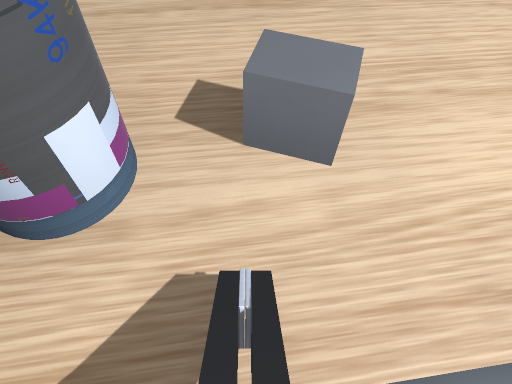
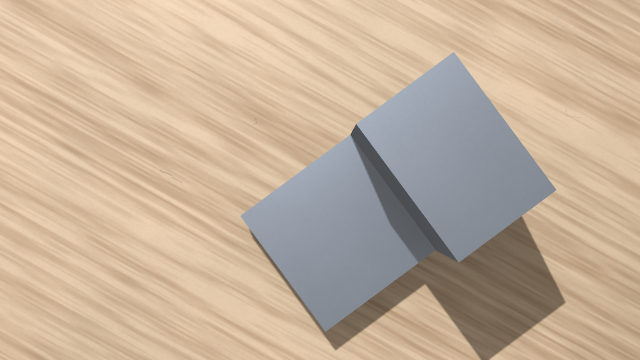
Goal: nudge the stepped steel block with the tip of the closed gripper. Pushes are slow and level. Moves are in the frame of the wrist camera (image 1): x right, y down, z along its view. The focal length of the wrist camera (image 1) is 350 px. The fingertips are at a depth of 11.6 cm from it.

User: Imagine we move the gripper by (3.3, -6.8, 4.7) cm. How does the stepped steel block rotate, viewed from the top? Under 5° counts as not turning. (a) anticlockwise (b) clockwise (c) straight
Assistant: a

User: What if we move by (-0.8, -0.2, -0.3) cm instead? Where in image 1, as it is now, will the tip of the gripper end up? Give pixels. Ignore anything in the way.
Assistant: (218, 284)
